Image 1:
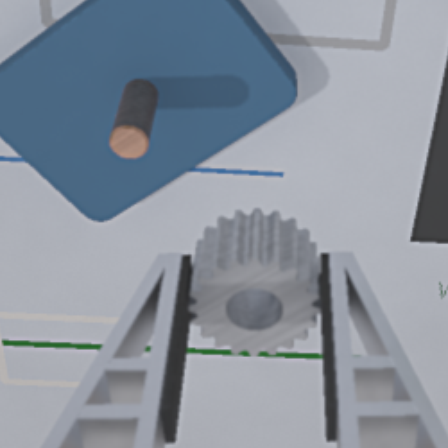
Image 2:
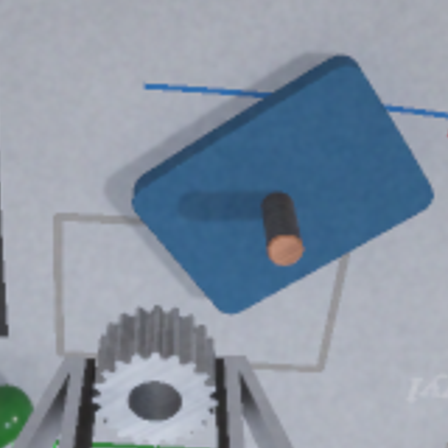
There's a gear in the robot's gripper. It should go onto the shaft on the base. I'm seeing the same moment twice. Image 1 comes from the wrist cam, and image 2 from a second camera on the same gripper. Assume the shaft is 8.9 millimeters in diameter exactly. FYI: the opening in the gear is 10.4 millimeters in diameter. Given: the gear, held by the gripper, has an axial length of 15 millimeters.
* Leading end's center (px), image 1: (256,257)
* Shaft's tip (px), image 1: (128,143)
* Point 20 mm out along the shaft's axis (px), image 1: (115,194)
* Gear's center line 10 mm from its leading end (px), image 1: (255,292)
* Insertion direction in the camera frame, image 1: [-0.02, -0.61, 0.79]
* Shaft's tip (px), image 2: (285,251)
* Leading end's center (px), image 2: (156,352)
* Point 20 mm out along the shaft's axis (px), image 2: (293,298)
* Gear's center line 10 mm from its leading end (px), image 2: (155,385)
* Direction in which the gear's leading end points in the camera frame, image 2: [-0.01, -0.61, 0.79]
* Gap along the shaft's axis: 40.1 mm
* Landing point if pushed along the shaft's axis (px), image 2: (162,248)
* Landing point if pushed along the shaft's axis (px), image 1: (260,145)
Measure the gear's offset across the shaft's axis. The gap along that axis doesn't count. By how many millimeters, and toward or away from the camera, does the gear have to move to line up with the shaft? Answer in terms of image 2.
3.0 mm away from the camera.
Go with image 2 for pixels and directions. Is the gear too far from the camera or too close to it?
Too close to the camera, by 3.0 mm.
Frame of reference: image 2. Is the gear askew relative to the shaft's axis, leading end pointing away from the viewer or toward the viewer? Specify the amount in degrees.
0 deg
